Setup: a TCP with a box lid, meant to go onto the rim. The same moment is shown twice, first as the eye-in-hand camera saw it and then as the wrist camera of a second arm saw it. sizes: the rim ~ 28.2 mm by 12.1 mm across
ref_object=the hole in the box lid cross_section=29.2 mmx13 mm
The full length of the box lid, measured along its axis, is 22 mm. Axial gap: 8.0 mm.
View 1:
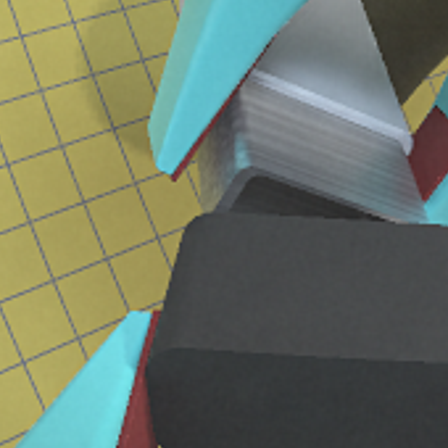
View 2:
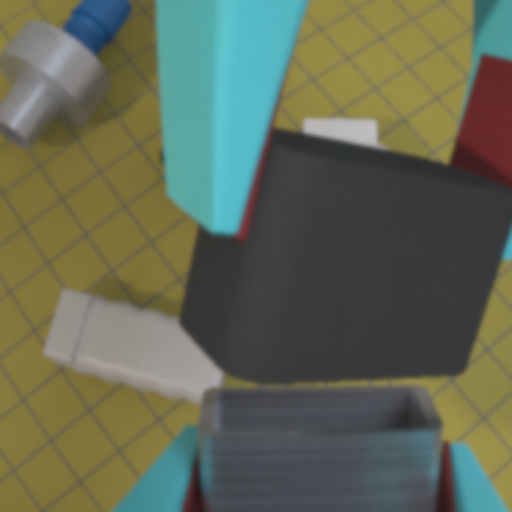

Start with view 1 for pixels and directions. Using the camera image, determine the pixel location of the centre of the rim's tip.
(322, 234)

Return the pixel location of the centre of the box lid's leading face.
(326, 276)

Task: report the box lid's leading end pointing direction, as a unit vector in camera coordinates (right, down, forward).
[-0.03, -0.53, 0.85]

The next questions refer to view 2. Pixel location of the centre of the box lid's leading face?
(328, 347)

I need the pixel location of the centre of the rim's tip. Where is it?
(319, 408)

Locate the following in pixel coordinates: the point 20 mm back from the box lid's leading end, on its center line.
(375, 178)

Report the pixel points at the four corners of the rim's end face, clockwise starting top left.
(203, 386), (425, 383), (446, 430), (196, 435)

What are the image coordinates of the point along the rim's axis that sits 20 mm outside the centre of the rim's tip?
(322, 245)

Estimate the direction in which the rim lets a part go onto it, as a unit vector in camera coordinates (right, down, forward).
[-0.06, 0.94, 0.33]

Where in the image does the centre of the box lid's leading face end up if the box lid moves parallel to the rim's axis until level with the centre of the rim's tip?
(327, 409)

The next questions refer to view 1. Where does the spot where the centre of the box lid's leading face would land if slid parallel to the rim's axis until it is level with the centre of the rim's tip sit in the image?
(316, 231)

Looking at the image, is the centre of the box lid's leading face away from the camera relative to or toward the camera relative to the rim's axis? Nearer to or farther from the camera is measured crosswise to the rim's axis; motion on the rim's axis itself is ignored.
toward

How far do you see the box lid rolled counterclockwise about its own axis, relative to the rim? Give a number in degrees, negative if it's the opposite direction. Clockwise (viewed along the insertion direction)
28

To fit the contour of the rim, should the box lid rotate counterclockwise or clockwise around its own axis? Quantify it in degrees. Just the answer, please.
clockwise, 28 degrees

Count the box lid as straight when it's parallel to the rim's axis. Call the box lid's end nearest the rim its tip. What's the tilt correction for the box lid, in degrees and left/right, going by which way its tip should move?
11° left

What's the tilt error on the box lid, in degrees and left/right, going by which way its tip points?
11° right

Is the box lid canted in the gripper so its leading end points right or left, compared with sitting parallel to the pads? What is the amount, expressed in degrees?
0 degrees

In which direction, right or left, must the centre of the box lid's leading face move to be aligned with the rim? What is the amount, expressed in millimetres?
right, 0.6 mm

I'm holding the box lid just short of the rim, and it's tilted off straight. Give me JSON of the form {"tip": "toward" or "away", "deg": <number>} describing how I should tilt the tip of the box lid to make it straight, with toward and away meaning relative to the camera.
{"tip": "toward", "deg": 7}

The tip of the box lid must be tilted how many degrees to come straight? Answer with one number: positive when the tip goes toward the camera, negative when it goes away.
+7°
